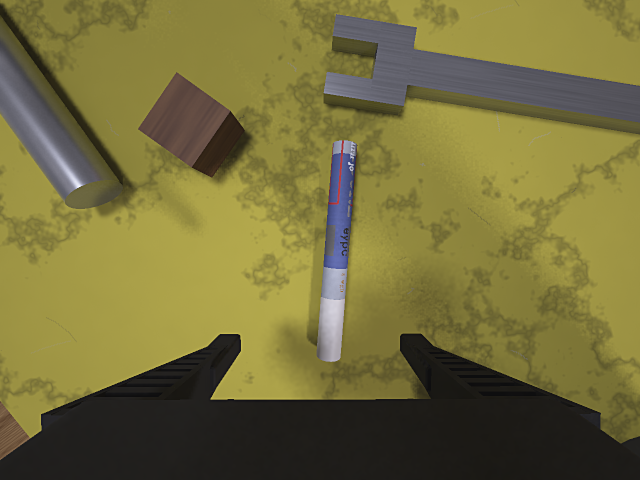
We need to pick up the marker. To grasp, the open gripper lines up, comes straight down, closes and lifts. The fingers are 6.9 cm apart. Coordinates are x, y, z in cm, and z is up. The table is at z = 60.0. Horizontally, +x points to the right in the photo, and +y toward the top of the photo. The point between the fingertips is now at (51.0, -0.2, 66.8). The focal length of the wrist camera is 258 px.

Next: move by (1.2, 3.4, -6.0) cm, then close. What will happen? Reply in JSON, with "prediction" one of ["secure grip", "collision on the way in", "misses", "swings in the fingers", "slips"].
{"prediction": "secure grip"}

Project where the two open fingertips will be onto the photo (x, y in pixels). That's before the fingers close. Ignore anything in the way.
(286, 252) and (390, 252)

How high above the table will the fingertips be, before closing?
0.7 cm
